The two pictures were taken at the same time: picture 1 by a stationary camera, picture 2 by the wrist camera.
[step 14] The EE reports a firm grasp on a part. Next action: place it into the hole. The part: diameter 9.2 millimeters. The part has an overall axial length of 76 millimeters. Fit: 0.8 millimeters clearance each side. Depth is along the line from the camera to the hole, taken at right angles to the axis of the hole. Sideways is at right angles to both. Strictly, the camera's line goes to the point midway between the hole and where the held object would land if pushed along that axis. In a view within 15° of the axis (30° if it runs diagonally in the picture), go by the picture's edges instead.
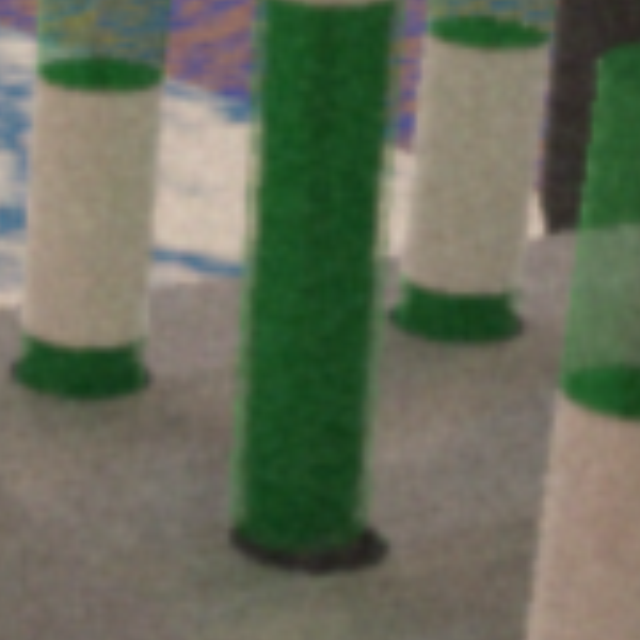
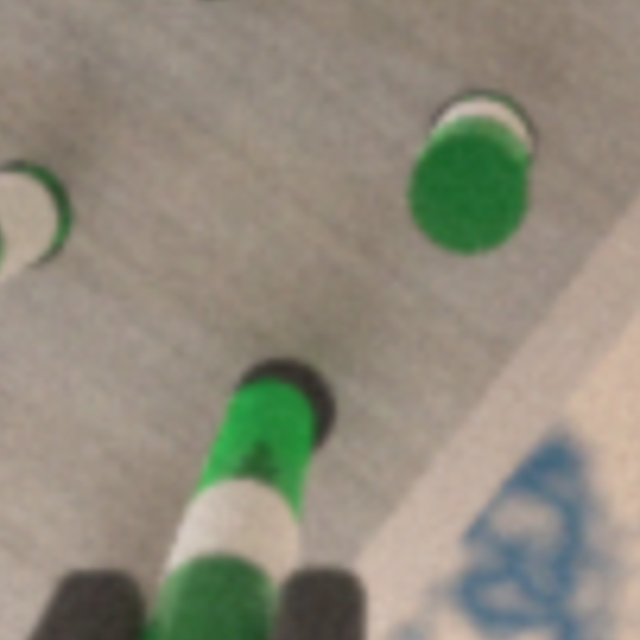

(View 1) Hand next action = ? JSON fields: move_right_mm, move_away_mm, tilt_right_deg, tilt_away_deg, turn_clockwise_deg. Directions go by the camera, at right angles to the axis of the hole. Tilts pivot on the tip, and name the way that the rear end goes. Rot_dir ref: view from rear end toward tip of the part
{"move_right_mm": 0.8, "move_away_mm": -1.8, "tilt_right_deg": 2, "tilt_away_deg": 4, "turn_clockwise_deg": 0}
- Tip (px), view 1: [298, 524]
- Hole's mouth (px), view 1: [308, 541]
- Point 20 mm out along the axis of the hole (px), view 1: [335, 258]
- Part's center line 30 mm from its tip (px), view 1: [324, 101]
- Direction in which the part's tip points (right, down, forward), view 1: [0.02, 0.87, 0.50]
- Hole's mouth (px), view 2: [283, 410]
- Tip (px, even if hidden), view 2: [268, 424]
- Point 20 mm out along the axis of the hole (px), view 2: [255, 460]
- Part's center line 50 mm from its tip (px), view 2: [228, 582]
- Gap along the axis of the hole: 0.5 mm
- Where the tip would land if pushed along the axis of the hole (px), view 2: [269, 422]
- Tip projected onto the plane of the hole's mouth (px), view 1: [298, 530]
